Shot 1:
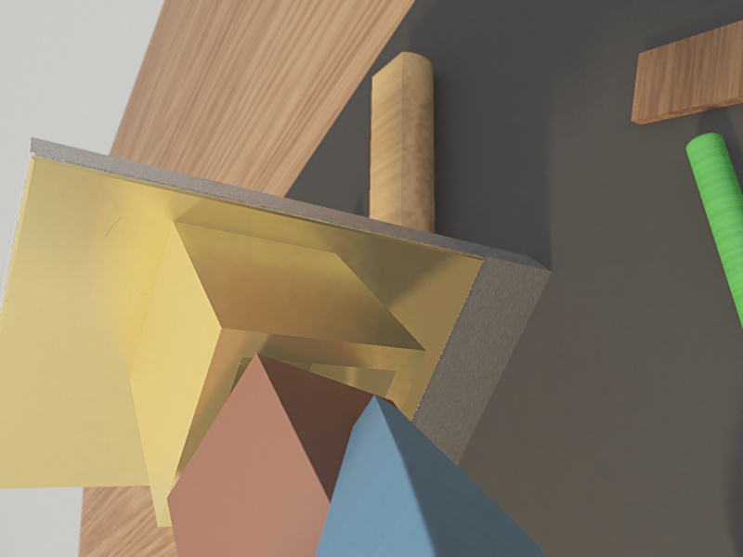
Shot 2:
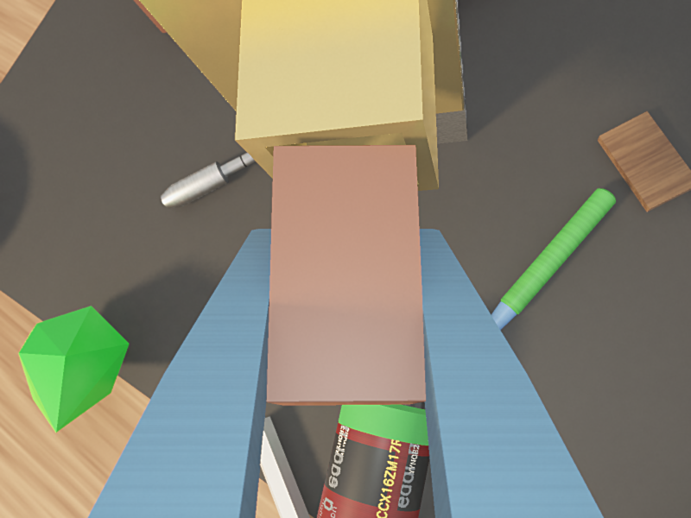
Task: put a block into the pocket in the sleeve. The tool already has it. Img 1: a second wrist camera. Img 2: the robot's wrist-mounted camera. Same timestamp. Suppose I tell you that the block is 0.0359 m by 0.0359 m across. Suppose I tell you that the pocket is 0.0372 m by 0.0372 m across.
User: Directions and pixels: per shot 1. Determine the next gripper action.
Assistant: Twist the block 14° counterclockwise, as seen from its back end. Shift the block 3.3 mm right and 2.8 mm away from the camera. Then slide it straight in.
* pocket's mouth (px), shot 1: [297, 435]
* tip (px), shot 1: [285, 445]
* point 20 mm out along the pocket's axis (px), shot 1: [331, 500]
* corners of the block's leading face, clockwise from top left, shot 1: [255, 352], [392, 399], [309, 522], [166, 497]
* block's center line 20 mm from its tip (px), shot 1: [316, 514]
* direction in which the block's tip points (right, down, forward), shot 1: [-0.40, -0.42, 0.81]
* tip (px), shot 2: [344, 173]
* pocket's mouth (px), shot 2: [347, 167]
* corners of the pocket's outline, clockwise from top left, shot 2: [264, 147], [402, 132], [418, 184], [305, 193]
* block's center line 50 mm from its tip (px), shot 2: [346, 351]
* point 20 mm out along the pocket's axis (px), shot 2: [347, 232]
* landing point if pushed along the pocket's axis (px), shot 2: [344, 161]
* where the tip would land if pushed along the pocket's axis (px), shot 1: [280, 434]
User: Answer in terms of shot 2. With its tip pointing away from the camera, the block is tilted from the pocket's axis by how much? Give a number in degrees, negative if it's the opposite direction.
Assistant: 2
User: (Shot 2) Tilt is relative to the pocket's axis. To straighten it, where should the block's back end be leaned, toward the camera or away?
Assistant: It should be leaned away from the camera.
